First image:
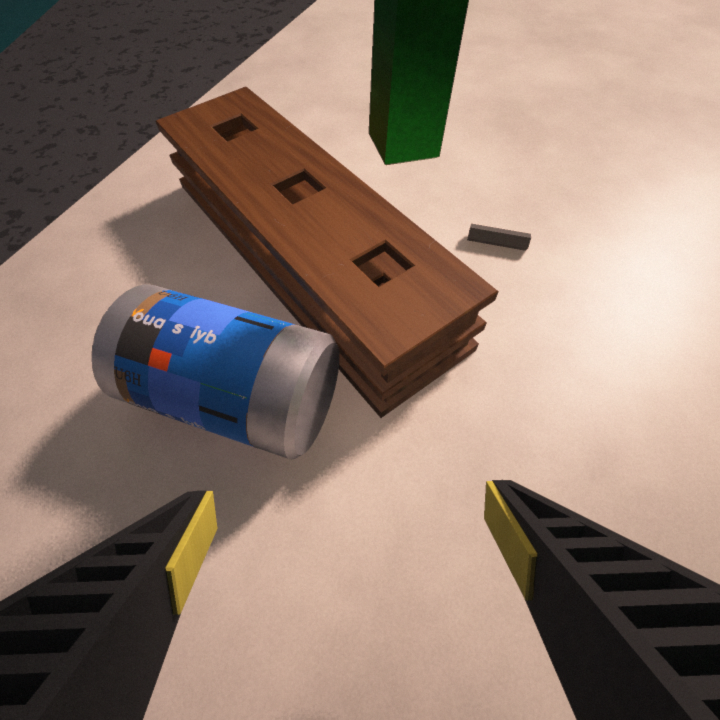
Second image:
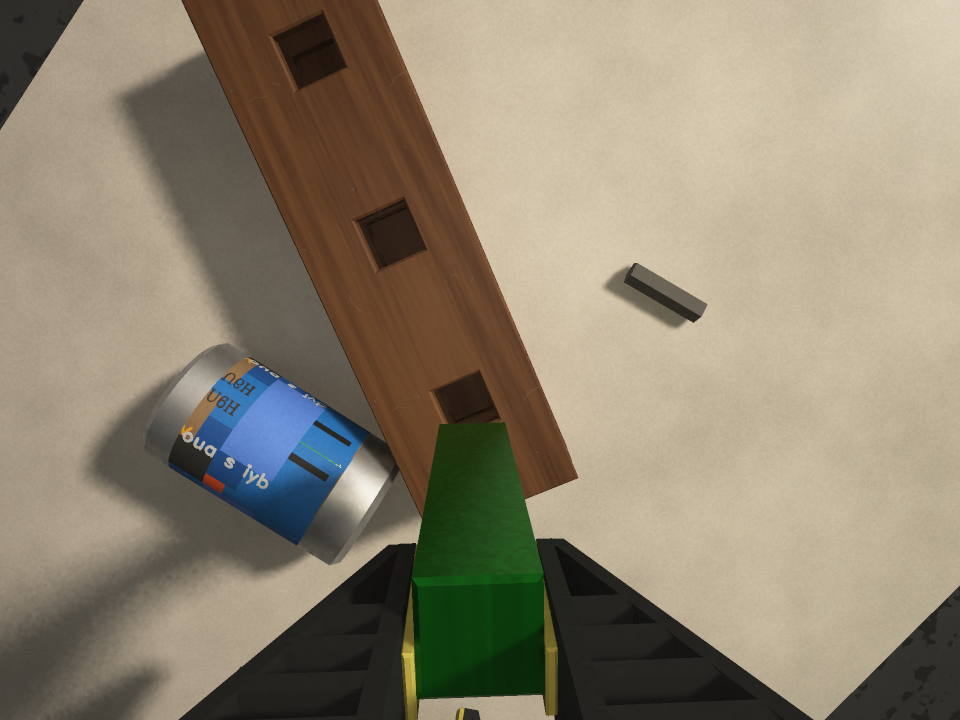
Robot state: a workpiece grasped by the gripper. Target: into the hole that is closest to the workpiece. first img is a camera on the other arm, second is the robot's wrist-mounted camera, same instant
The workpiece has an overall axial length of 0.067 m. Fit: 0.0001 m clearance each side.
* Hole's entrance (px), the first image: (381, 262)
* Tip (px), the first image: (402, 147)
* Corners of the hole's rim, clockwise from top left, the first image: (351, 260), (385, 241), (412, 265), (378, 285)
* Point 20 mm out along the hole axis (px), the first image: (384, 209)
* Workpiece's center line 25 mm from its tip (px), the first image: (417, 20)
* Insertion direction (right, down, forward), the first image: [0.03, 0.53, 0.85]
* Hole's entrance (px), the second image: (464, 405)
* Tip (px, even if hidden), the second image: (473, 454)
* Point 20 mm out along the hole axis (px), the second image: (460, 424)
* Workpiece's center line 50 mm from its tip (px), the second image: (476, 564)
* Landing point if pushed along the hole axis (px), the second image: (478, 410)
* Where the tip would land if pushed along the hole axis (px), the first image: (394, 263)

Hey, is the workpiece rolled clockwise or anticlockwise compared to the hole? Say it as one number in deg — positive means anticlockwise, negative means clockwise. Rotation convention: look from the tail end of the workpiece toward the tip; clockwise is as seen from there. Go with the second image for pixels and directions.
-22

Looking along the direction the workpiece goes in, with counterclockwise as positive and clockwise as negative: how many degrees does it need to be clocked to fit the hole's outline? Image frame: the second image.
22°

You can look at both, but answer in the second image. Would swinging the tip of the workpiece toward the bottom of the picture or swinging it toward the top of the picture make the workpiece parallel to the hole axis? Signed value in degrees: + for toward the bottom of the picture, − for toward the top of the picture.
-1

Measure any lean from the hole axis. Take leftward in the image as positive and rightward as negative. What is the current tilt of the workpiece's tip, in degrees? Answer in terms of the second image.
3°

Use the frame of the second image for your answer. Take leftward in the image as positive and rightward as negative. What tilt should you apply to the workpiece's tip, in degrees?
-3°

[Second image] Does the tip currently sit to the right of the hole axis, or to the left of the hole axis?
Right

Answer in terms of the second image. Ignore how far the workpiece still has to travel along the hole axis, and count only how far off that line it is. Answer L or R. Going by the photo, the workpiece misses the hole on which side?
R

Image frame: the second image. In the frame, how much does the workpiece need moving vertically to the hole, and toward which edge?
1.4 mm, toward the top edge

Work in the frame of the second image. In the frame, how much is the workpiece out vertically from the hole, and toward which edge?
1.4 mm, toward the bottom edge

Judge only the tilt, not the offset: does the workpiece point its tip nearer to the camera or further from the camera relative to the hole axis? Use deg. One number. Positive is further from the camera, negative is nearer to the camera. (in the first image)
-2

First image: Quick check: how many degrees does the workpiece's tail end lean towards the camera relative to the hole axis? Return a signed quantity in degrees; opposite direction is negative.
-2
